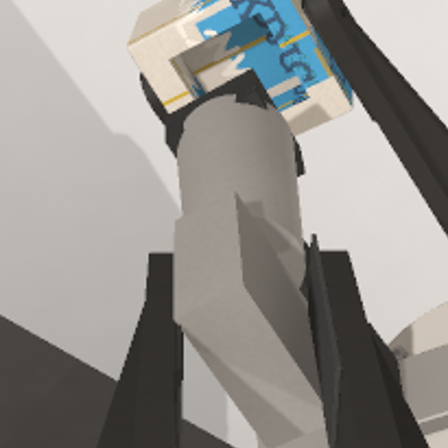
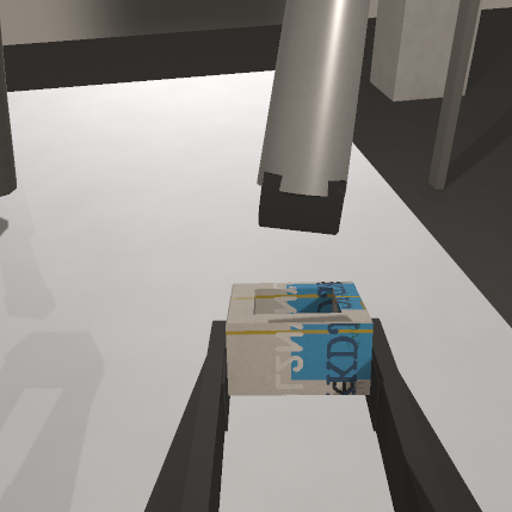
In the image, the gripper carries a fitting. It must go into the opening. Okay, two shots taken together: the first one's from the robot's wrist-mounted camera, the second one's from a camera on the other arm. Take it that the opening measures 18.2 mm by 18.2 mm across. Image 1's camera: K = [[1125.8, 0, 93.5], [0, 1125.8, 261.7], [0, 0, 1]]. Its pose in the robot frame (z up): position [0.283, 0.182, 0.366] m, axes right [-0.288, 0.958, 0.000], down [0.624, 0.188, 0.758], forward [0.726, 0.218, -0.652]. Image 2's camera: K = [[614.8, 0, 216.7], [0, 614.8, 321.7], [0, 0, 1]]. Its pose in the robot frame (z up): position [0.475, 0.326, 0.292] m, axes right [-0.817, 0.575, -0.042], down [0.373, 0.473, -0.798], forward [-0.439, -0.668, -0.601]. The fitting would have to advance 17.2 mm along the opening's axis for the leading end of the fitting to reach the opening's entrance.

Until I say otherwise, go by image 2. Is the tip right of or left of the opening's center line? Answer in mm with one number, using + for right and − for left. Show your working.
Tip at x=295, y=223, opening at x=295, y=300
Gap along the axis ≈ 17.2 mm
Pushed straight in, it lands at x=295, y=301
Its miss has a component of 0.2 px right
Scale that way ≈ 4.56 px/mm
Offset = 0.2 / 4.56 = 0.0 mm
Final answer: 0.0
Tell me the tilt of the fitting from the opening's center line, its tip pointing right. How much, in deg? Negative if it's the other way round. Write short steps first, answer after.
Tip at x=295, y=223
30 mm back along its center line: x=318, y=70
If it were straight, that would be at x=295, y=70
The difference has a component of 22.1 px right
At about 5.21 px/mm, that's 22.1 / 5.21 = 4.2 mm
Its rear end leans asin(4.2 / 30) = 8° that way, so its tip points left
Final answer: -8
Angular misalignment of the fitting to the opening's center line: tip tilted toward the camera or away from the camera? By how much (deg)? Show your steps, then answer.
If it were straight, the fitting would be seen about 79° from end-on
It's seen about 79° from end-on
Its rear end leans 79 - 79 = 0°
Final answer: 0°
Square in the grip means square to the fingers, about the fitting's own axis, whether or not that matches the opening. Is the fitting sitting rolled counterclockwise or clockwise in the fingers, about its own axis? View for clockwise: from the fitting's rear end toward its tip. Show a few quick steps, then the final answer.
Across its tip, its midline runs from x=259, y=219 to x=331, y=227
Square in the fingers, that would run from x=264, y=216 to x=328, y=230
So it's rolled about 30° counterclockwise
Final answer: Counterclockwise
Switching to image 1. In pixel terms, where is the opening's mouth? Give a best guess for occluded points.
x=238, y=78
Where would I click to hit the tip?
x=232, y=129
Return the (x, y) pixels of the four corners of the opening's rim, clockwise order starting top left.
x=168, y=59, x=259, y=12, x=310, y=98, x=219, y=140
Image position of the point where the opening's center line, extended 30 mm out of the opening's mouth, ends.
x=222, y=164
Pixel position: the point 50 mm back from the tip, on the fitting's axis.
x=249, y=296
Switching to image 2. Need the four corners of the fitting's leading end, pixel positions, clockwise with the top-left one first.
x=260, y=212, x=328, y=220, x=335, y=235, x=259, y=226
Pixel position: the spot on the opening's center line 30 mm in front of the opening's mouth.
x=295, y=160
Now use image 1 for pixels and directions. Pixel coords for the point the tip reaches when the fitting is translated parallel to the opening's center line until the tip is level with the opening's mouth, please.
x=241, y=82
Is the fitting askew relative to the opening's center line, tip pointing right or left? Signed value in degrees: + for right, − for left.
-7
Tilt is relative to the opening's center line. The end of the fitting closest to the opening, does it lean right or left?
It leans left.
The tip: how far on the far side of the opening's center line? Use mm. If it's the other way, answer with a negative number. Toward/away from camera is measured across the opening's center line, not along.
0.6
